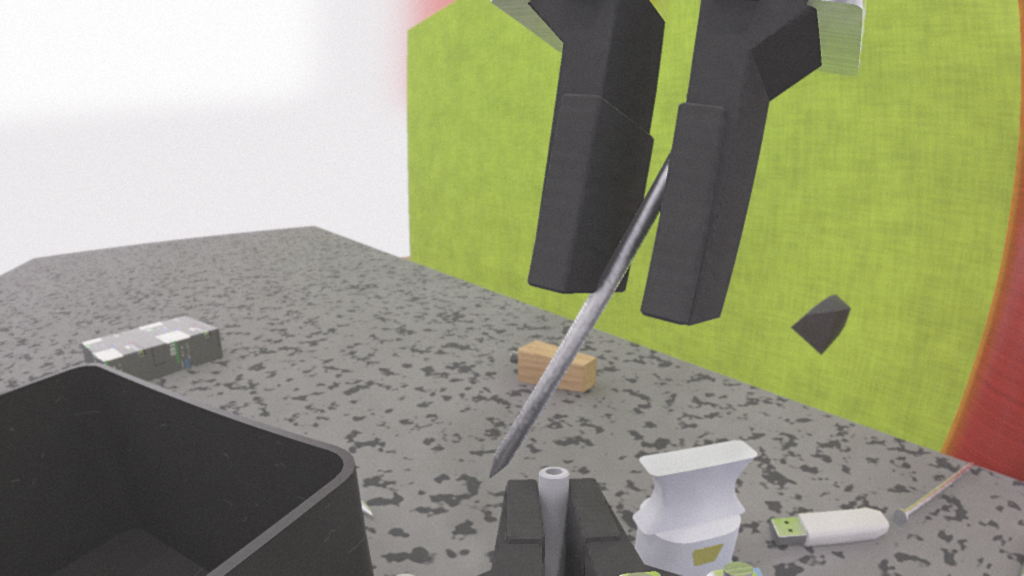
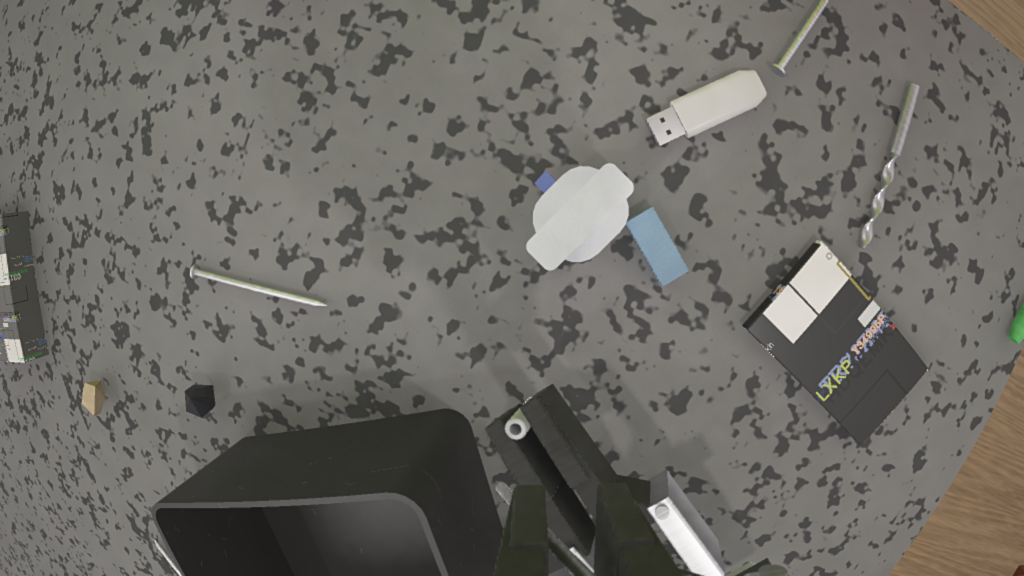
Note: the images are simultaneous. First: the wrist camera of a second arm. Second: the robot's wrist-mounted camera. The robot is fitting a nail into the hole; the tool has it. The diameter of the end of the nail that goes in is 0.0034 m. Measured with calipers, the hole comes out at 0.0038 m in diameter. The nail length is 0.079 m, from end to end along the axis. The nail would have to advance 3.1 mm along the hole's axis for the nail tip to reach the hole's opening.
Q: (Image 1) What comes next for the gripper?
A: Tilt the nail's tail end 27° left and 14° away from the camera, pivoting on its tip. Shift the nail 13.1 mm right and 11.0 mm away from the camera. Then push it straight in.
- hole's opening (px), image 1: (554, 471)
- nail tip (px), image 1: (489, 477)
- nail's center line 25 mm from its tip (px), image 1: (552, 377)
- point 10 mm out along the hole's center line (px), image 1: (555, 428)
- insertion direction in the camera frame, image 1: [0.00, 1.00, 0.05]
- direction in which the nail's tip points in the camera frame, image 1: [-0.46, 0.85, 0.27]
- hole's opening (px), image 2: (515, 429)
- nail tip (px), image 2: (496, 481)
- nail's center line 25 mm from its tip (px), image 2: (522, 510)
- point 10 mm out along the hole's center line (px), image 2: (507, 439)
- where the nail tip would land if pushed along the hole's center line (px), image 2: (498, 478)
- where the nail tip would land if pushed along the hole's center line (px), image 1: (490, 491)

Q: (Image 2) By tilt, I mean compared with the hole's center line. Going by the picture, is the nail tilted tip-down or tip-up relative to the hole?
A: tip-down

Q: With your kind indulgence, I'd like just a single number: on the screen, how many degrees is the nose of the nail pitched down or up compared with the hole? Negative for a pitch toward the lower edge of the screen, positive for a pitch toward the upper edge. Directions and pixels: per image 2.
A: -3°
